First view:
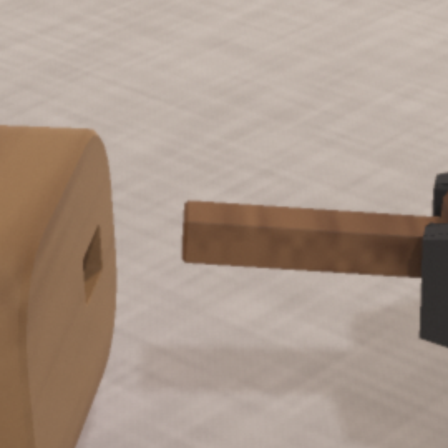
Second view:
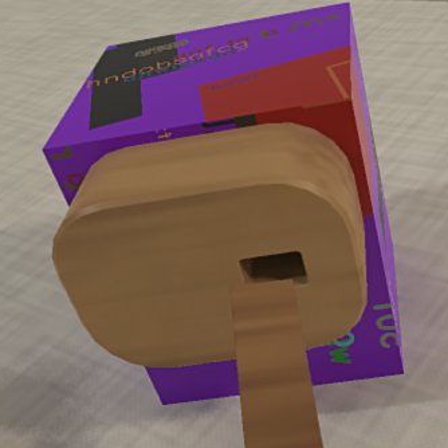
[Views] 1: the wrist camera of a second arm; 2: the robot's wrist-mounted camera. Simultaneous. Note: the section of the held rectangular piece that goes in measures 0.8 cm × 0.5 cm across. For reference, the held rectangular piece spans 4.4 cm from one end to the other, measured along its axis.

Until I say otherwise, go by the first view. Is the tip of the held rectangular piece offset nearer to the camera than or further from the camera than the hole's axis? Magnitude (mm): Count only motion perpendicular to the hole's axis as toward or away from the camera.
1.9 mm nearer
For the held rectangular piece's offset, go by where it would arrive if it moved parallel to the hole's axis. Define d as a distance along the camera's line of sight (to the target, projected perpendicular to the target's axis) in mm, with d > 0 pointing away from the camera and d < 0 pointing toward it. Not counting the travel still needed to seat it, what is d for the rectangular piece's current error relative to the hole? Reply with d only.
-1.9
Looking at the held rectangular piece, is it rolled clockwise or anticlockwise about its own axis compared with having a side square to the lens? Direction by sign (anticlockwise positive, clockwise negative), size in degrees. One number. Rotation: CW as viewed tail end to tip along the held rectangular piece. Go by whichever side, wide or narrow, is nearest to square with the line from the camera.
18
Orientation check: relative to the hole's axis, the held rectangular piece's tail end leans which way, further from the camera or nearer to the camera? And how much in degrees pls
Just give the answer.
11° further
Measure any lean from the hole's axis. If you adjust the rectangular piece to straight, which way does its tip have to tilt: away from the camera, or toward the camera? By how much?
Away from the camera, 11 degrees
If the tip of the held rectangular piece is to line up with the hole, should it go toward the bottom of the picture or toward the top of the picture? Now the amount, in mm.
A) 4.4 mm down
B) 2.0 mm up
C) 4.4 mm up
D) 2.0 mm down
A
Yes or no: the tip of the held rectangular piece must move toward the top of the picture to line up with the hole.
No
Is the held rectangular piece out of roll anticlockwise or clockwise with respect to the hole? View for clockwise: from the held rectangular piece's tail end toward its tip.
Clockwise
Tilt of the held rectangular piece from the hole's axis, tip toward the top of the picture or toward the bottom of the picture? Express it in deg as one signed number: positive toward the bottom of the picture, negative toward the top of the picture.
-1
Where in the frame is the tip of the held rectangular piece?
(182, 231)
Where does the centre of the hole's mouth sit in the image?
(93, 265)
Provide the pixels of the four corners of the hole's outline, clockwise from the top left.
(99, 223), (102, 269), (86, 307), (82, 260)
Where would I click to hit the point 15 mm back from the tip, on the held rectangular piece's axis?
(313, 239)
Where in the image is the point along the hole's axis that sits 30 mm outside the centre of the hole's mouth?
(350, 277)
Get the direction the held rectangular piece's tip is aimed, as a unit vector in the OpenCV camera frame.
[-1.00, -0.06, -0.05]
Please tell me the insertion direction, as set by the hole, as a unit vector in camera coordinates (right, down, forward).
[-0.99, -0.06, 0.14]
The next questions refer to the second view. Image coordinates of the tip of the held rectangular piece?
(262, 294)
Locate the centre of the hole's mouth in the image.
(273, 272)
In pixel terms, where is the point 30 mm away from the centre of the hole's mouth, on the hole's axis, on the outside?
(254, 435)
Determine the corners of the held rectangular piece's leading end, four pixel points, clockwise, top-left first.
(231, 285), (290, 278), (291, 303), (235, 309)
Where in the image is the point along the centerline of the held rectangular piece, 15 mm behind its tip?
(274, 383)
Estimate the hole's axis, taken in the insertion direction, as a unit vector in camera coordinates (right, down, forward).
[0.00, -0.61, 0.79]
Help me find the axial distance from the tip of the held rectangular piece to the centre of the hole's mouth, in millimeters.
10.7
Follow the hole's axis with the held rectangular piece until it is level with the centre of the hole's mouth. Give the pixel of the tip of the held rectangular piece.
(268, 245)
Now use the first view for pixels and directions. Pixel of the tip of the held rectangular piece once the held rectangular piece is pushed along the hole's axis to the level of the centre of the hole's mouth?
(90, 226)
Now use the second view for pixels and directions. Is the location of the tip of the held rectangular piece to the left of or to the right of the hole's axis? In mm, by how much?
1.2 mm left
